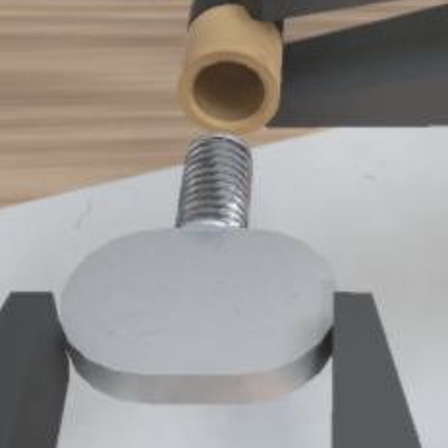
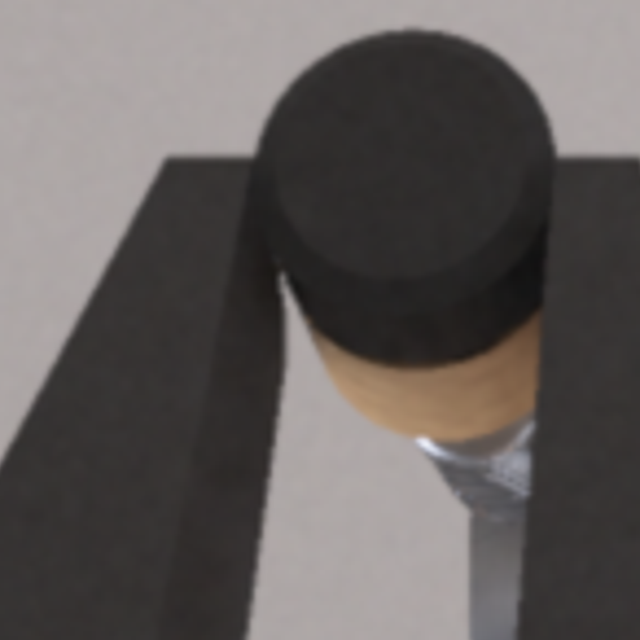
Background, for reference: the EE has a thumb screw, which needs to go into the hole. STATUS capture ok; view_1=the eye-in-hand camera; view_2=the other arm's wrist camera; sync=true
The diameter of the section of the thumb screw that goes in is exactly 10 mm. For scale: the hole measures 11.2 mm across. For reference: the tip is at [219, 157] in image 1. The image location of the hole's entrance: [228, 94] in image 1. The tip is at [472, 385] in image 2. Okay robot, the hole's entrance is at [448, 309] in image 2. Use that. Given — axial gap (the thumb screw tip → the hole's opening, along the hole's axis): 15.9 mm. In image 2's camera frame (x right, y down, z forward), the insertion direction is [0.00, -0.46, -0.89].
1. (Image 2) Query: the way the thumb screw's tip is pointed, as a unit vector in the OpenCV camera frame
[-0.08, -0.45, -0.89]
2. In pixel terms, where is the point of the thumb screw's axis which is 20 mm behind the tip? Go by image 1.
[208, 258]
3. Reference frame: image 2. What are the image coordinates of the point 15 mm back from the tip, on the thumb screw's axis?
[510, 446]
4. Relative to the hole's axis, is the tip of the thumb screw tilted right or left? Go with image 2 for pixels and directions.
Left
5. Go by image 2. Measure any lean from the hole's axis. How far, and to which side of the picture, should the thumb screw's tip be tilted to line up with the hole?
5° to the right
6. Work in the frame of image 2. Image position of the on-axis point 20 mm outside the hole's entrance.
[478, 407]
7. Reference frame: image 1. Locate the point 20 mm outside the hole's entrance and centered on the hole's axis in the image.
[219, 174]
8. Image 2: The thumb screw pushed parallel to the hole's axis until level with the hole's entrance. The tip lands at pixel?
[448, 306]
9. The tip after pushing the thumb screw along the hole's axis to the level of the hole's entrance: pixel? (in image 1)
[227, 94]
